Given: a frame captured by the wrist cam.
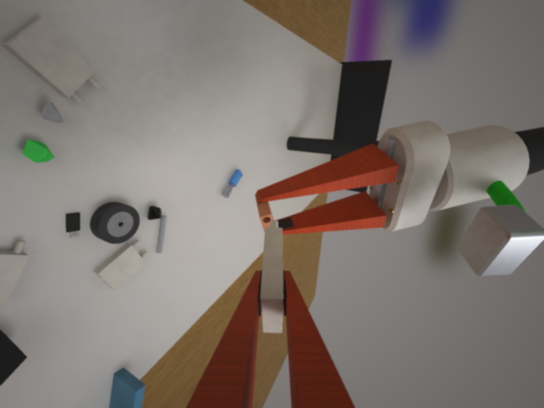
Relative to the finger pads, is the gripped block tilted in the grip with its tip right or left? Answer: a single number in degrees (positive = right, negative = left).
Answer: +1
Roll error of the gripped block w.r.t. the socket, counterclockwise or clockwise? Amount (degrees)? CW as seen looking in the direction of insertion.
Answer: 12° clockwise
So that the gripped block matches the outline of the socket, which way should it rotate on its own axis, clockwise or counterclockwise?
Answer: counterclockwise
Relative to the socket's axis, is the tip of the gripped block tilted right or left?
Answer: right
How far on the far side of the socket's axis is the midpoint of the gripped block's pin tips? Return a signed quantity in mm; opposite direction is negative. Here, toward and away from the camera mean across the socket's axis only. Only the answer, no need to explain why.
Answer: -8
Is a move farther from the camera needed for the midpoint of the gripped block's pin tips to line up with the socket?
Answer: yes
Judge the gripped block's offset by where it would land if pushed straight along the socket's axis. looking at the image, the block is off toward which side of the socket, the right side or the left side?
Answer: the right side
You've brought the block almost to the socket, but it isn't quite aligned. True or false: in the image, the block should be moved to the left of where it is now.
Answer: True
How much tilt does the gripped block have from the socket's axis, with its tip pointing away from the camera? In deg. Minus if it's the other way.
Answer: +2
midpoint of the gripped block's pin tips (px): (274,234)
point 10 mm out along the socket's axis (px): (272,238)
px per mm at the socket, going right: 1.1
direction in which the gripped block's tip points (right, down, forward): [0.02, -0.64, 0.77]
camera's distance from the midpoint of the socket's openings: 21.4 cm
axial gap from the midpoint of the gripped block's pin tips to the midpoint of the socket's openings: 13 mm
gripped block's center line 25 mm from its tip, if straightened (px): (280,258)
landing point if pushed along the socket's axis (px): (271,223)
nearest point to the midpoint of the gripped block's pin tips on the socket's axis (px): (272,241)
